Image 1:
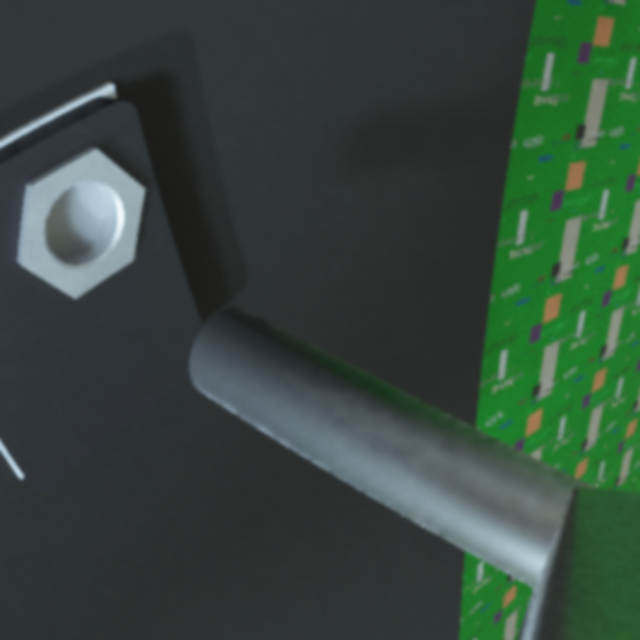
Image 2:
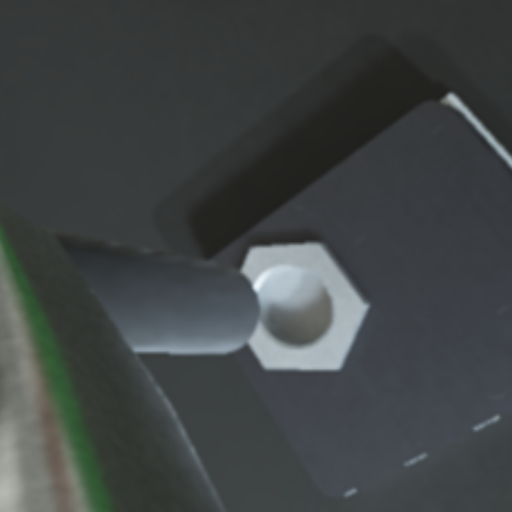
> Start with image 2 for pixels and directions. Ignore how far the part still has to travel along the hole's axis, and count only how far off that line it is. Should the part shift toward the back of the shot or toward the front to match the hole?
Toward the back
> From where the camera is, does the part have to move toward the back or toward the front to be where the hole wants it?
back
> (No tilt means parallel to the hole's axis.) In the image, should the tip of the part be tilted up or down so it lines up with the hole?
up
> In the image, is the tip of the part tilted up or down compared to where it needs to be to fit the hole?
down
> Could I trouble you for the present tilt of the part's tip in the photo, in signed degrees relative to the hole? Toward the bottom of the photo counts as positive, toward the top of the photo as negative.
+7°
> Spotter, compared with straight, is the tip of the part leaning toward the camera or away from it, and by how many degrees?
Away from the camera, 3°
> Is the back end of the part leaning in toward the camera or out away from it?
toward
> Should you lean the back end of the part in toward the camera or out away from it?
away
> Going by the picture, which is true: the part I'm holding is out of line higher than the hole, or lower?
higher
